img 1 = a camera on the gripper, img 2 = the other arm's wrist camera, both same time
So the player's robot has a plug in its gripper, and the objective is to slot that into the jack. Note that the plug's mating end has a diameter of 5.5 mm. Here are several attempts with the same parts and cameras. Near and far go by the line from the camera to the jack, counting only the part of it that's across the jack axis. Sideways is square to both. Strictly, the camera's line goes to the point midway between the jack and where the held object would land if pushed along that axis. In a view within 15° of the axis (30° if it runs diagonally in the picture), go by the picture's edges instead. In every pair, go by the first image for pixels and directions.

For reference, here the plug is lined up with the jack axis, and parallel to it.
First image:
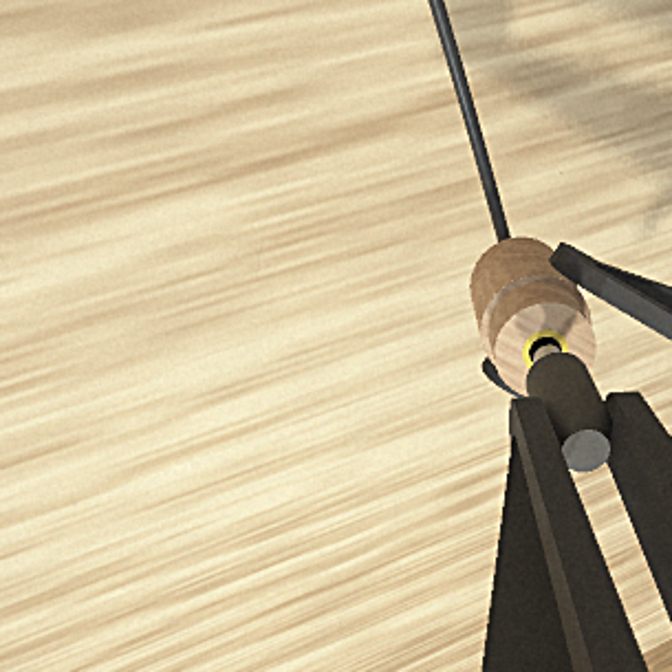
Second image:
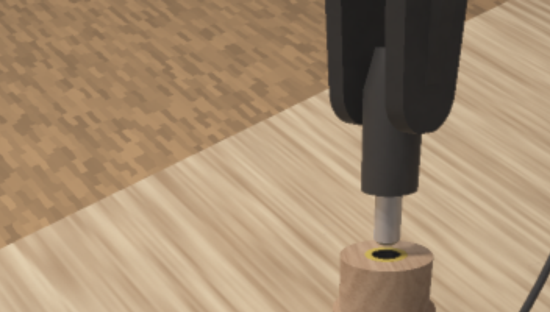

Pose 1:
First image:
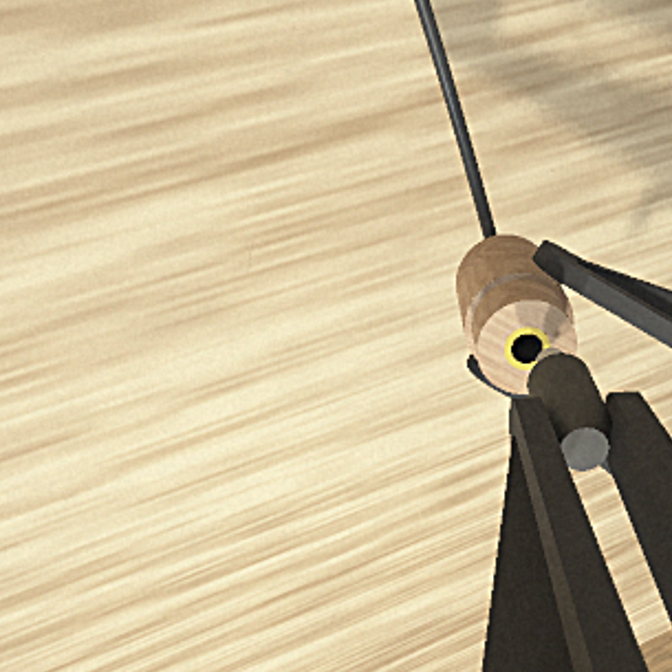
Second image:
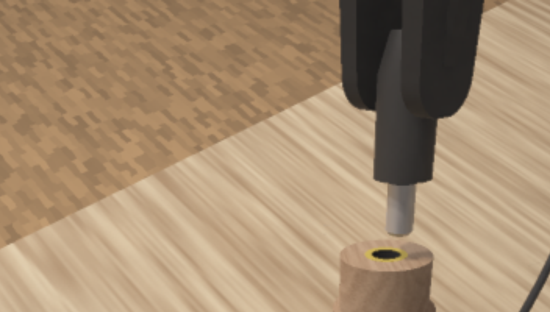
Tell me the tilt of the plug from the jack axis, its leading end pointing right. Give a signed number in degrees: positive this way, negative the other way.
0.5
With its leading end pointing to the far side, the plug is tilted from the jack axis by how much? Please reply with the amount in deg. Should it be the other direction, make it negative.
2.0
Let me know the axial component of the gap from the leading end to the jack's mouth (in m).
0.0053

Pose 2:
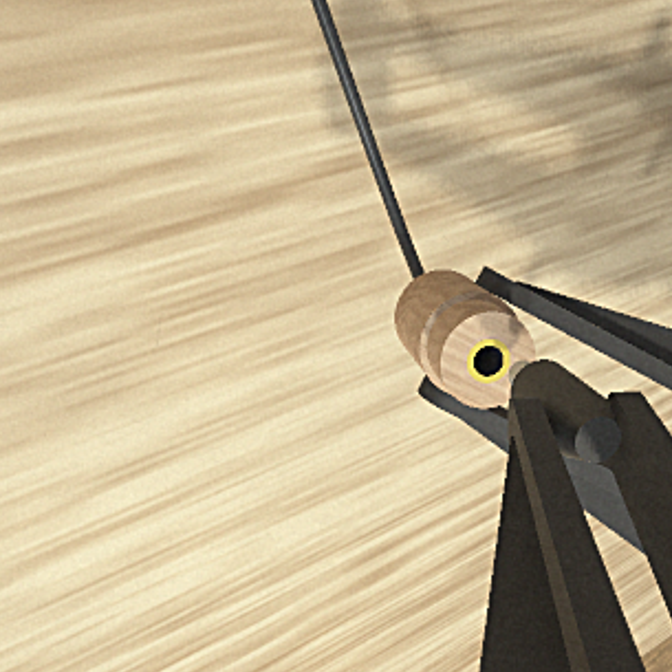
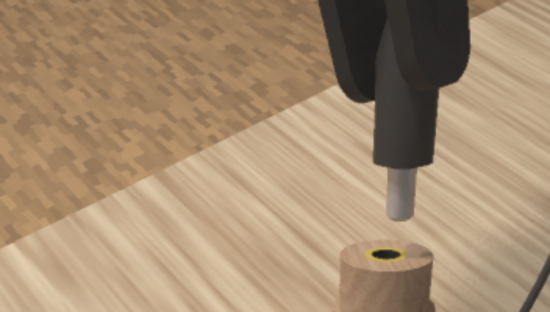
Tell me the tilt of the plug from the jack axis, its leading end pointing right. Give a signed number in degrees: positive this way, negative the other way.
0.0
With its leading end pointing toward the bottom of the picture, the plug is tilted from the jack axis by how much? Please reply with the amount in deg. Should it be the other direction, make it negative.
0.0
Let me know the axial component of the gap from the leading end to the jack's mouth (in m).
0.0085

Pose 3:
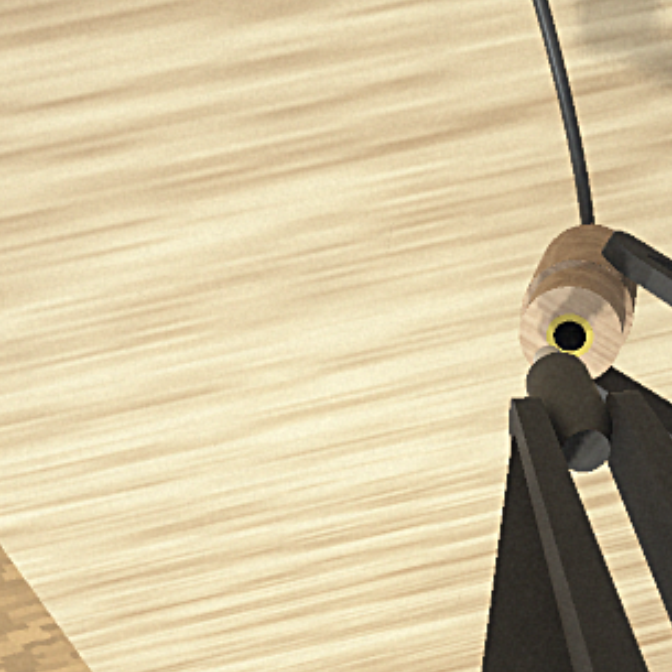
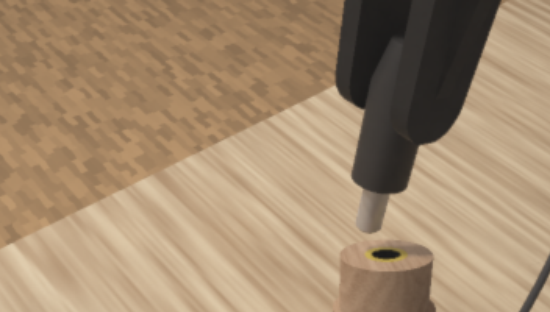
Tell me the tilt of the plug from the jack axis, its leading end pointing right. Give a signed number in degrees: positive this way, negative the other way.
-16.2
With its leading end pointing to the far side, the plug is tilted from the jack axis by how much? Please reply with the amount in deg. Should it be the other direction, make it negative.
4.1
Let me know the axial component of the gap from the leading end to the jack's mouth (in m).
0.0052

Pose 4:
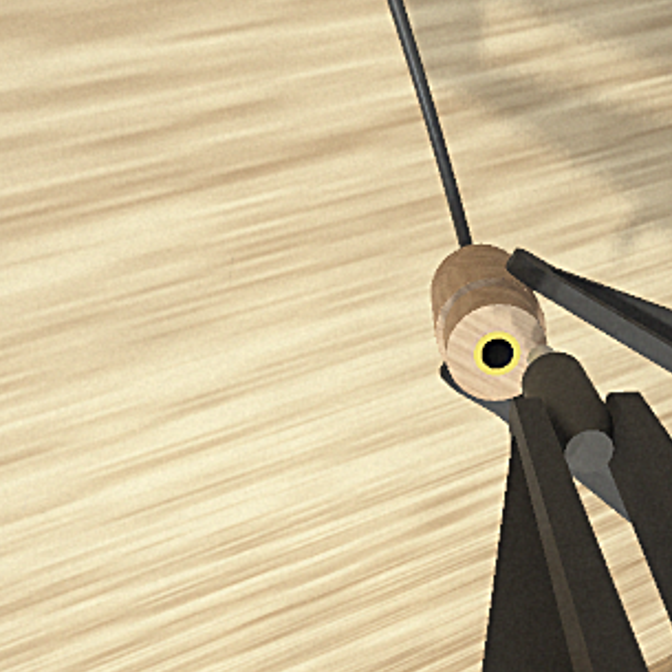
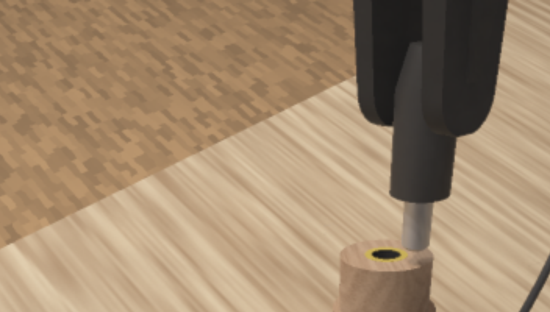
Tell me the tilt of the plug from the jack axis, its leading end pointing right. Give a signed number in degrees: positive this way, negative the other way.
-2.0
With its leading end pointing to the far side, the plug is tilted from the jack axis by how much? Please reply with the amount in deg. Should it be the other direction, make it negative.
-3.0
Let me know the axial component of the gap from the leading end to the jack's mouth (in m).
0.0034
